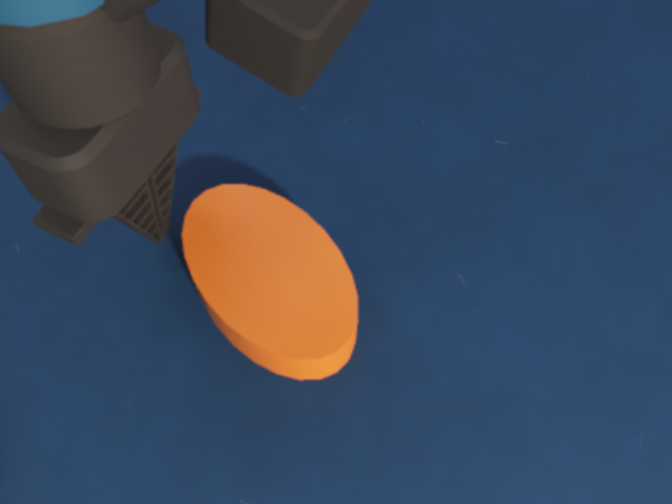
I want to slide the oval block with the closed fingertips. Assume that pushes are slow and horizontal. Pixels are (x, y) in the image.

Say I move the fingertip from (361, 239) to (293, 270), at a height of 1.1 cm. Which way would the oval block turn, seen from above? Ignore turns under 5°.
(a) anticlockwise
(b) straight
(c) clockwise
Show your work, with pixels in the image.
In the image, it goes mostly left.
The center of mass is at (269, 278).
The push's line passes through the center of mass.
Pushing left, through the center of mass, slides it with almost no turn.
Answer: b
